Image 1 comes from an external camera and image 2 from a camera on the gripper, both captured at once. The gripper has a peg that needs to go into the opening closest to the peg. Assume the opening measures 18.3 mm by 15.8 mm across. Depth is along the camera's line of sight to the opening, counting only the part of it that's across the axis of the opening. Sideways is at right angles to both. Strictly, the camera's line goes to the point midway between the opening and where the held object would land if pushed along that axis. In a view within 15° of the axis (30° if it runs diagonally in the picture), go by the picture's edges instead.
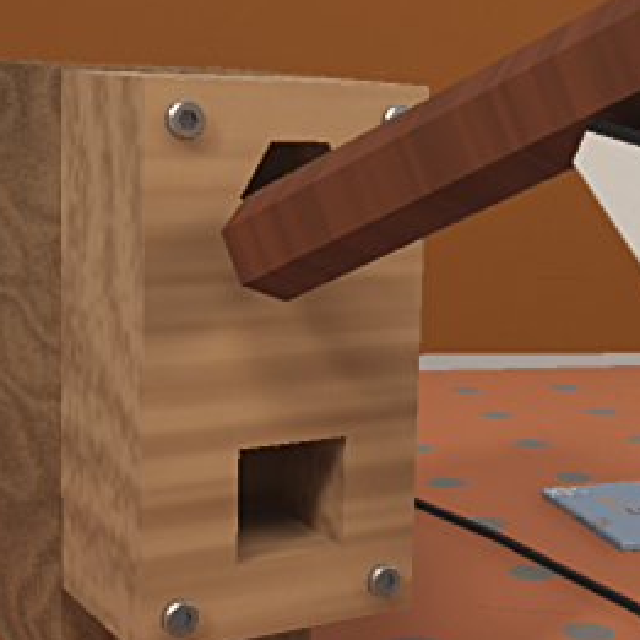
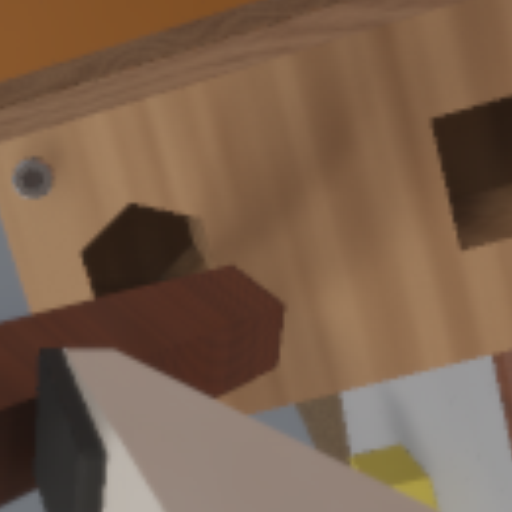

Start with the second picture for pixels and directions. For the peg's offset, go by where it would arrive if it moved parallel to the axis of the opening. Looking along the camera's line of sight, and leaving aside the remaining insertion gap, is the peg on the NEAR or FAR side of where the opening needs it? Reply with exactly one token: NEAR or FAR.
FAR

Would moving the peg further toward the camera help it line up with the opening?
Yes

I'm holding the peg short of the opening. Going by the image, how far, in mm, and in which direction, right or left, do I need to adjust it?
5 mm, left

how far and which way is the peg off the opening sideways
5 mm right

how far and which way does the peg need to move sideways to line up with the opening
5 mm left

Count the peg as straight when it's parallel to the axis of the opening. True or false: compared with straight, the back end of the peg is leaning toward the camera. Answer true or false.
true

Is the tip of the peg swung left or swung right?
It's swung right.

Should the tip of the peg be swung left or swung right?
It should be swung left.

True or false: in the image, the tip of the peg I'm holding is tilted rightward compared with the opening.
True

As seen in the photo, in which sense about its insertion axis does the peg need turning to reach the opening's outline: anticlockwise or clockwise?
anticlockwise

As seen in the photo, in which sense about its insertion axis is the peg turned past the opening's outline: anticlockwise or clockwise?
clockwise

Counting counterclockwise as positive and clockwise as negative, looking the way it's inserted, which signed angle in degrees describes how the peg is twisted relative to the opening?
-20°
